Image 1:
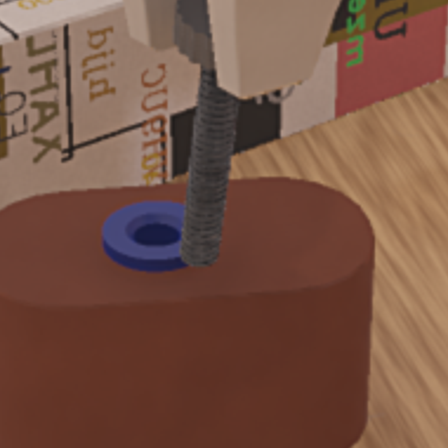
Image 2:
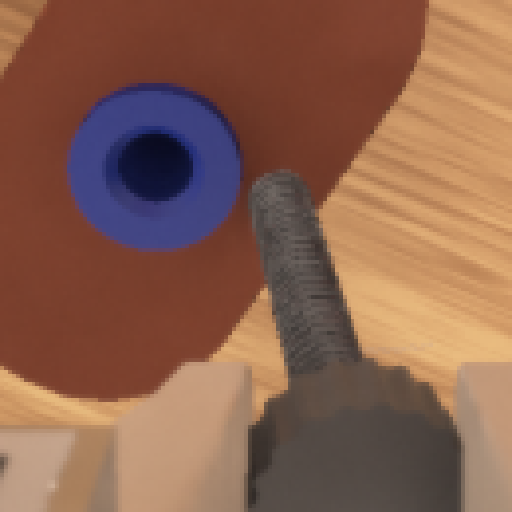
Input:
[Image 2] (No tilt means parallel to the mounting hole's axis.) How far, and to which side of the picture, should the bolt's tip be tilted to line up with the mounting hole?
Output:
9.8° to the right
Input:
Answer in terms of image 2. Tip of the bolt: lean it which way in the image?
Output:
Right
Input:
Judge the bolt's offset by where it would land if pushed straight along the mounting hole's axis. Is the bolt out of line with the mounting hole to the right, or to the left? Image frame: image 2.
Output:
right
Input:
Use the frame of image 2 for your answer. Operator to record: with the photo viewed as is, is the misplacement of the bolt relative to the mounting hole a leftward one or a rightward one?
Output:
Rightward
